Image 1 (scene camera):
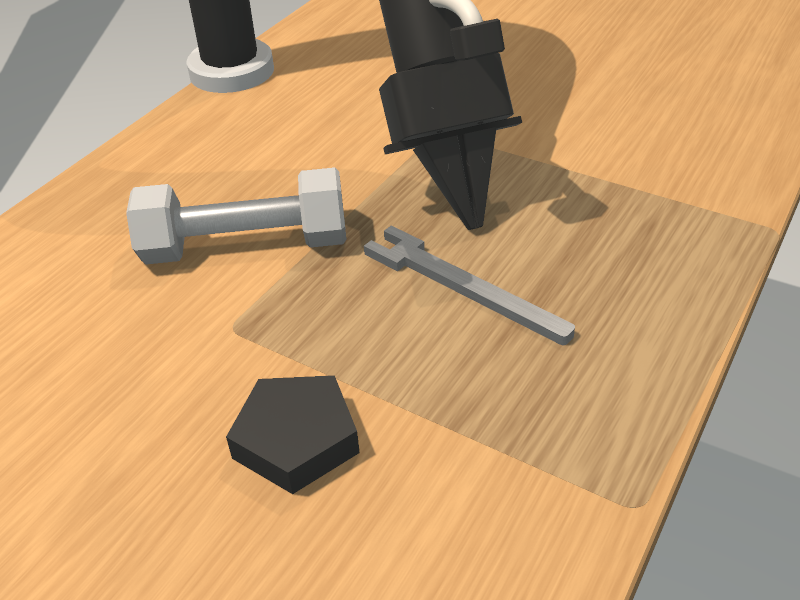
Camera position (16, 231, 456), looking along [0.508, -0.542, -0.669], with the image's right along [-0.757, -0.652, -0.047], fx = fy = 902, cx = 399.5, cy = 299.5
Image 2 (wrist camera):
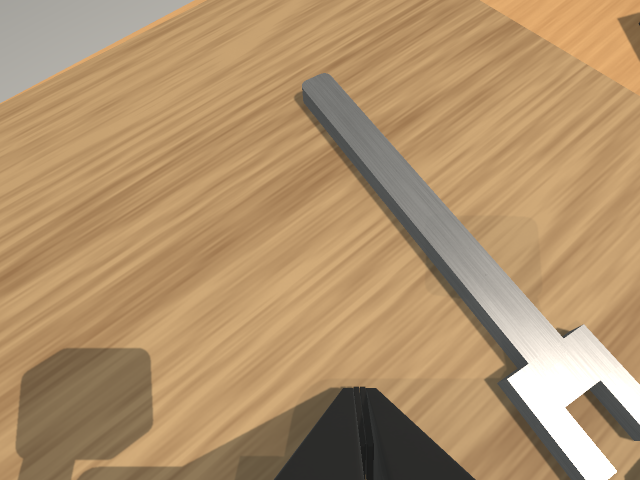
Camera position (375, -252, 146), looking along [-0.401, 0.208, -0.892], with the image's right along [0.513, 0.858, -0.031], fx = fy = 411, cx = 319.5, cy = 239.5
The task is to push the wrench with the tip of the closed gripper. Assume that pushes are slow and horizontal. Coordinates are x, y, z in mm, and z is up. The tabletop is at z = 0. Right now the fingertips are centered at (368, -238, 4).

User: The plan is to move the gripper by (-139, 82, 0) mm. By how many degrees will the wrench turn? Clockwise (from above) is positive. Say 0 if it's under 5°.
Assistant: 13

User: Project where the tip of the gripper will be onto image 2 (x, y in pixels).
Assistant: (343, 54)

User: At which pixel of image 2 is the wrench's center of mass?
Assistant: (447, 244)

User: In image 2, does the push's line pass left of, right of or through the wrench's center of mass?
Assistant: Left of it
